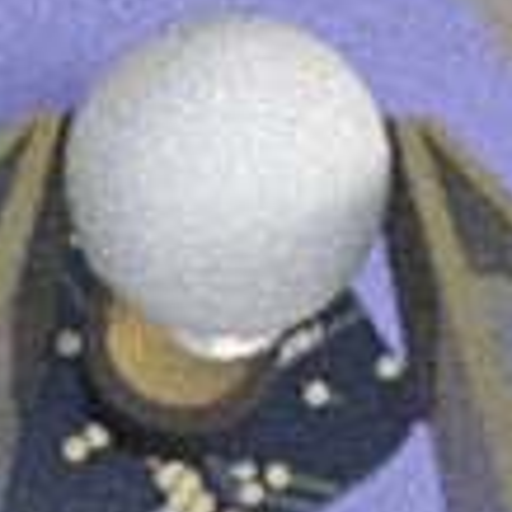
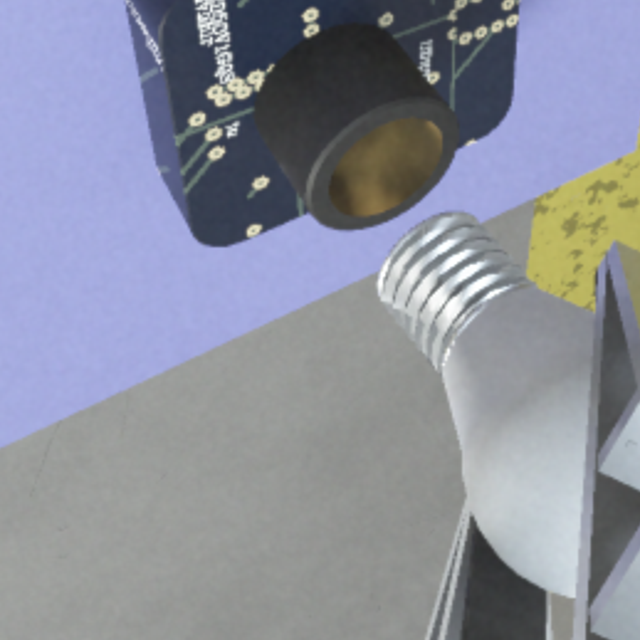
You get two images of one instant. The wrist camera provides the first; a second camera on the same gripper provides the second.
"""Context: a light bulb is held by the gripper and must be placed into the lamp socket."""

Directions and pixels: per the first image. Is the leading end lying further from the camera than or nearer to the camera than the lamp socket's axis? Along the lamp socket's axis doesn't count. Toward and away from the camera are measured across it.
Further
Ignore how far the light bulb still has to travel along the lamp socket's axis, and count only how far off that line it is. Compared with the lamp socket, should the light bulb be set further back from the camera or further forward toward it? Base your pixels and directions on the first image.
Further forward
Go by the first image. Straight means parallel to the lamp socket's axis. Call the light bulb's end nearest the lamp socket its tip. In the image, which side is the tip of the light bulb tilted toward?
Right
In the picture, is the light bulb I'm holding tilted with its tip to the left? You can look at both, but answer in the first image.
No
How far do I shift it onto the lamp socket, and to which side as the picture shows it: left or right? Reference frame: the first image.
2.4 mm to the left
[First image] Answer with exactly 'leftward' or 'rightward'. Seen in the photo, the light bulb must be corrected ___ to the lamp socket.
leftward
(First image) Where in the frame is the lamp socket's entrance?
(183, 329)
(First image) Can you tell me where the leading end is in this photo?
(225, 288)
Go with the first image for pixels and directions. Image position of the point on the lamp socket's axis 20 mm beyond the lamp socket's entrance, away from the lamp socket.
(202, 255)
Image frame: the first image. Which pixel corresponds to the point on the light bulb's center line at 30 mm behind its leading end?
(227, 147)
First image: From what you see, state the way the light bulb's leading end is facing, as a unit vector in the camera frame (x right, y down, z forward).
[0.00, 0.47, 0.88]
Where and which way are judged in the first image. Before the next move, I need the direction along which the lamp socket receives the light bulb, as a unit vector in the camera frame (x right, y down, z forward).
[-0.09, 0.46, 0.88]
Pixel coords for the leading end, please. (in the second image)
(428, 258)
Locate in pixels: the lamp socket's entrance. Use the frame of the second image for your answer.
(387, 168)
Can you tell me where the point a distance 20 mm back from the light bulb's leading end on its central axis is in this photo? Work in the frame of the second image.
(552, 405)
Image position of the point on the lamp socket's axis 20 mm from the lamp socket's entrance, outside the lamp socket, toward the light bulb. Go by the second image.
(491, 312)
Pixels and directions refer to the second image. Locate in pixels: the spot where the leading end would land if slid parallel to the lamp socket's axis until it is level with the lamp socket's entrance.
(379, 188)
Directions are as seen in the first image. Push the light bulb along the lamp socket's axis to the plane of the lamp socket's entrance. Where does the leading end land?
(214, 323)
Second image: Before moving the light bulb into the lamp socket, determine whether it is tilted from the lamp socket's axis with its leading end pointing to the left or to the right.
Left
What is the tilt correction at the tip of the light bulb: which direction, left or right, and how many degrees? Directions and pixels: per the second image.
Right, 4.4°
